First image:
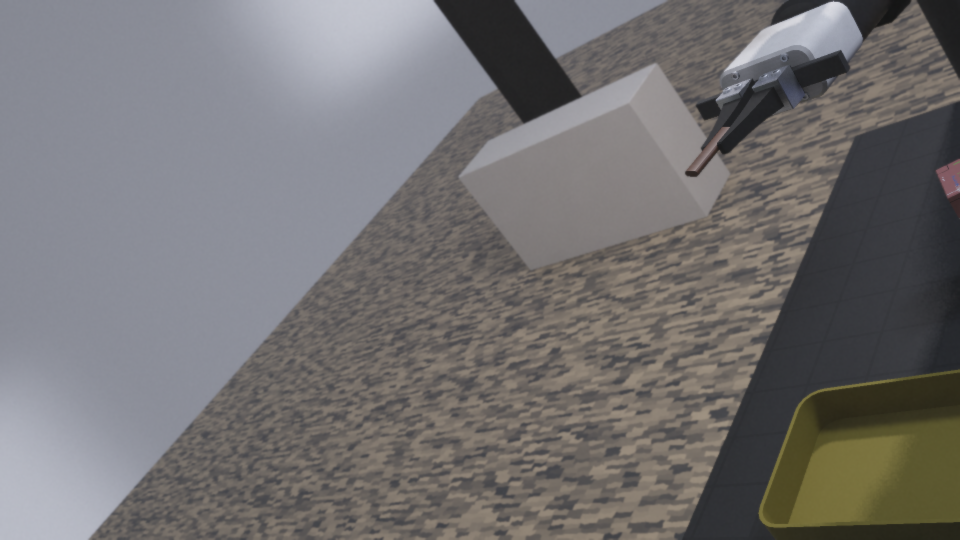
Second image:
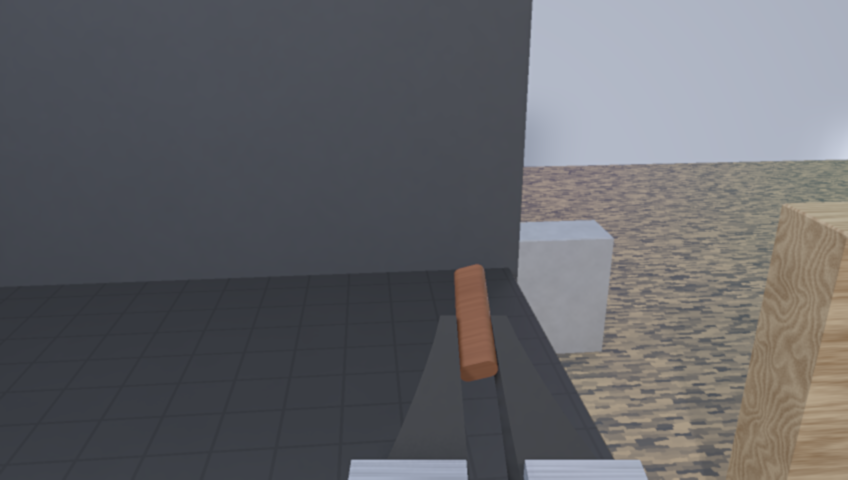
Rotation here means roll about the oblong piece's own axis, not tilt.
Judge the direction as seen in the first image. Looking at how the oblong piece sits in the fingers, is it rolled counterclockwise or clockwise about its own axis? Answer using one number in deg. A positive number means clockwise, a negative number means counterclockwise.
17

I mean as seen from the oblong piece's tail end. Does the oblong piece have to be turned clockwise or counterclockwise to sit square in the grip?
Clockwise

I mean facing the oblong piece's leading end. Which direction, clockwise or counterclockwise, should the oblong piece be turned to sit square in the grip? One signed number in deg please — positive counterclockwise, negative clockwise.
17
